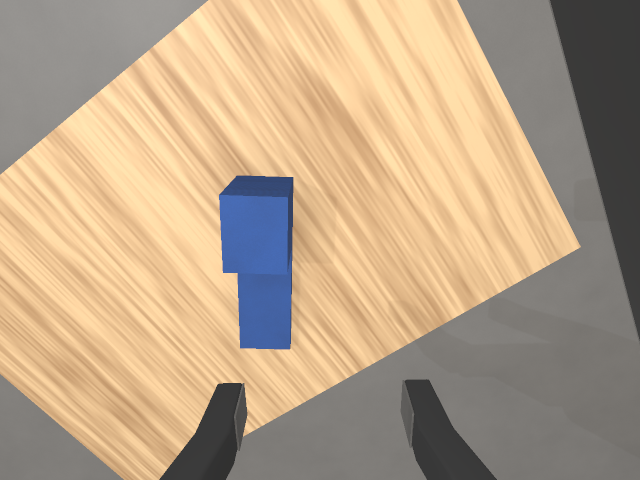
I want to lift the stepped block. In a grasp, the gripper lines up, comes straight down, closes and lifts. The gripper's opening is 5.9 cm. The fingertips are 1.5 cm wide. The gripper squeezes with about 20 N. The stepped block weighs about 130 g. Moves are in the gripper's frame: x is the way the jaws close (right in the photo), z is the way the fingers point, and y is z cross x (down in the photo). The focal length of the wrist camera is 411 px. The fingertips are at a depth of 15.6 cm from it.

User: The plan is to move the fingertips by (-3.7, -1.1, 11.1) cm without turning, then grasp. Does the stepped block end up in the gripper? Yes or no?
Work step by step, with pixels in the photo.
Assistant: Open fingertips: (214, 259) and (308, 257)
Their height above the table: 5.0 cm
Way in: clear.
The fingers overlap it by 0.7 cm from their tips.
Width at the pads: 3.9 cm
Once gripped, the pads press on it head-on.
Weight: about 130 g
Center of mass: (262, 244), 0.1 cm horizontally from the middle of where it's gripped
The pads can hold that.
Answer: Yes

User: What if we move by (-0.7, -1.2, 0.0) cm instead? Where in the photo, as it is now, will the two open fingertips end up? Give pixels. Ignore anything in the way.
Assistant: (225, 374) and (384, 371)
